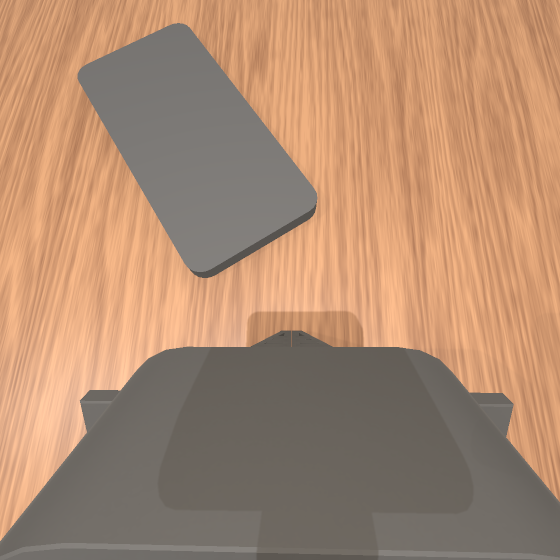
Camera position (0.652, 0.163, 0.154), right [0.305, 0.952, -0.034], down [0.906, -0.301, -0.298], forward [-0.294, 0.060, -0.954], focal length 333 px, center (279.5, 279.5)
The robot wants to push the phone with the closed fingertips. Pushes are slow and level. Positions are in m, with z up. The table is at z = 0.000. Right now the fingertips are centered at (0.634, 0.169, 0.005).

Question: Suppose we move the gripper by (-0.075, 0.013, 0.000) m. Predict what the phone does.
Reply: It slides, and turns counterclockwise by about 10° (seen from above).
